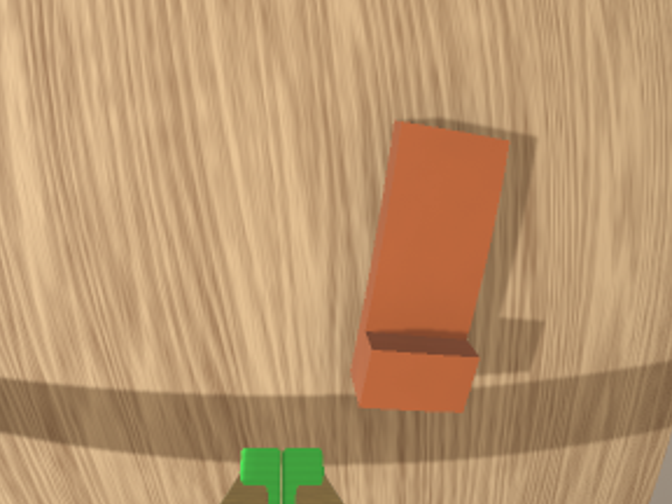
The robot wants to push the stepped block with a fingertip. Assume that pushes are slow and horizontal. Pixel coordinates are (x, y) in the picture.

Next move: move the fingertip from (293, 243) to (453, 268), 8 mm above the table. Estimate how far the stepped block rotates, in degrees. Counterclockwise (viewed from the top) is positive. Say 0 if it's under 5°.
-30
